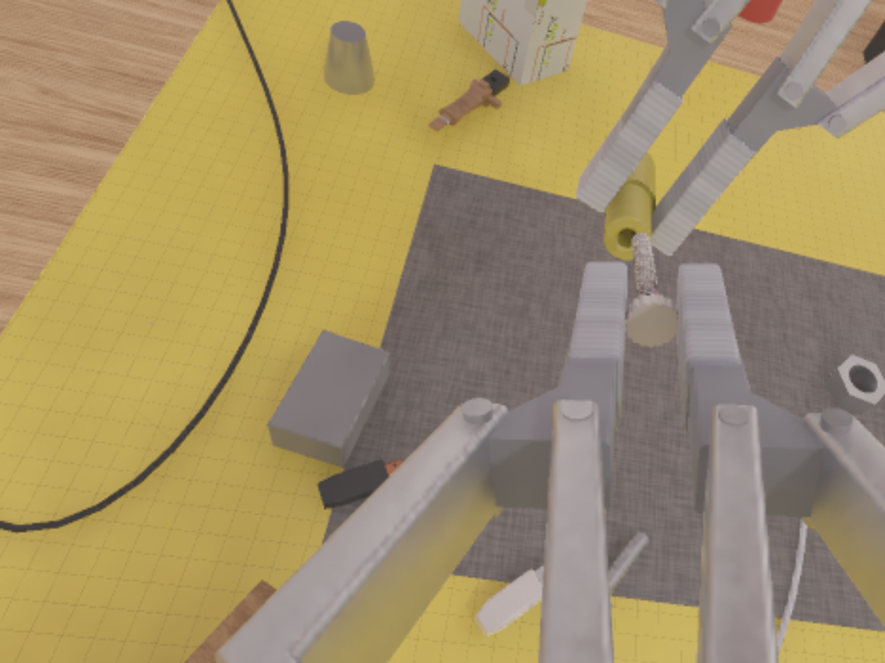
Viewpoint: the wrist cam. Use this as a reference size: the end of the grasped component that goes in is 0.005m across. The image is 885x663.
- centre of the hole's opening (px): (627, 239)
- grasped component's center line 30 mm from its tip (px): (650, 308)
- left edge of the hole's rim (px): (616, 239)
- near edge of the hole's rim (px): (627, 229)
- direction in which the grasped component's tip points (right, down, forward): [-0.03, -0.59, 0.81]
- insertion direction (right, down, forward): [0.04, -0.54, 0.84]
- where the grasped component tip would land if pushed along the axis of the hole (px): (641, 221)
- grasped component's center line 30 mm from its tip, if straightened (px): (639, 301)
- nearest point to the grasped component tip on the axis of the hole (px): (626, 260)

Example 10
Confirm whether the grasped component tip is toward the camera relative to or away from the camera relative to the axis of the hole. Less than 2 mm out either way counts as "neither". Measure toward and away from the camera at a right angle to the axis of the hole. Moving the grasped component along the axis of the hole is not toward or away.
toward

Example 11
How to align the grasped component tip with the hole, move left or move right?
left

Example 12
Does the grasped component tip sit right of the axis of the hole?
yes

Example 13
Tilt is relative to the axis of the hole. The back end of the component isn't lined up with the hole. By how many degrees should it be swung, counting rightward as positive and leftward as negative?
-4.6°

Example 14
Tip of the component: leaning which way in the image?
Left

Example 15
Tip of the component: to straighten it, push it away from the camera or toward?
Away

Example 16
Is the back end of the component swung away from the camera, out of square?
Yes
